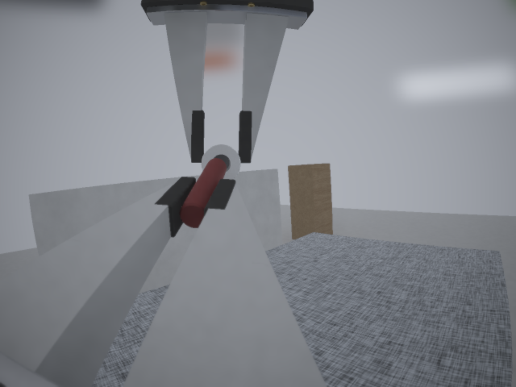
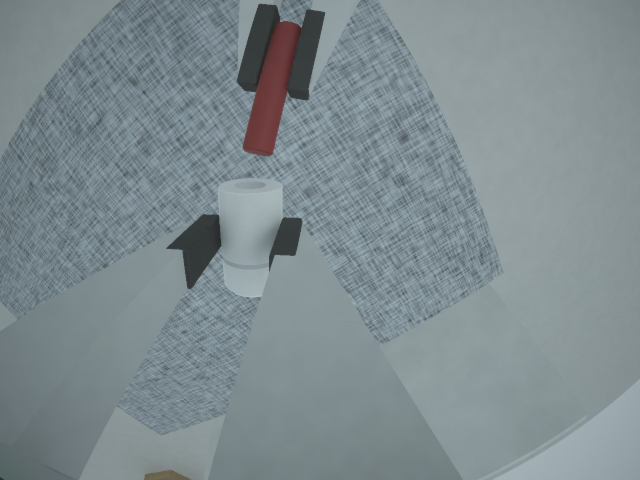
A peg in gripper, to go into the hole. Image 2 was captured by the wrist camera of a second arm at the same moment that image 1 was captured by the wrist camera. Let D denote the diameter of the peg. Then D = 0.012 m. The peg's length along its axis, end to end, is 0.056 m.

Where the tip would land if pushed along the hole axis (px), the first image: [217, 166]
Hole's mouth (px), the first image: [220, 164]
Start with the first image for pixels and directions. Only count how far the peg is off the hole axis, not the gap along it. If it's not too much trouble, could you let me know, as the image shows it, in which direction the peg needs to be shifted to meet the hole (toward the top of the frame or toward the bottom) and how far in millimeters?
Toward the top of the frame, 2 mm
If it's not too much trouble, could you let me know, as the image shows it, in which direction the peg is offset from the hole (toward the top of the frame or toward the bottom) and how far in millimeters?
Toward the bottom of the frame, 2 mm
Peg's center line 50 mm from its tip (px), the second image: [286, 39]
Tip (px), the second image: [257, 153]
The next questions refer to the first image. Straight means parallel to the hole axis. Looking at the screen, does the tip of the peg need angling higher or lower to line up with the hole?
Lower
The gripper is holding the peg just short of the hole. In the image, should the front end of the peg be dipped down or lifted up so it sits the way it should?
down
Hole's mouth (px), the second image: [250, 185]
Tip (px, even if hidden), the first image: [216, 167]
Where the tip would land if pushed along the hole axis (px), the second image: [257, 184]
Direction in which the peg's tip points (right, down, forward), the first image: [0.03, -0.44, 0.90]
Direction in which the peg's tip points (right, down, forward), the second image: [-0.20, 0.98, 0.08]
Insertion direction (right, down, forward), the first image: [-0.14, -0.14, 0.98]
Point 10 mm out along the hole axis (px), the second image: [250, 159]
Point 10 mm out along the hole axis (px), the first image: [220, 164]
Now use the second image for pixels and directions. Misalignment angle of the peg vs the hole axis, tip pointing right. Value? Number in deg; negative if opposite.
-12
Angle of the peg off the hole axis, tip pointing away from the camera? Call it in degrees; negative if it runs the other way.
-16
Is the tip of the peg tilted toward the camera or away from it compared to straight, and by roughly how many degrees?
Toward the camera, 16°
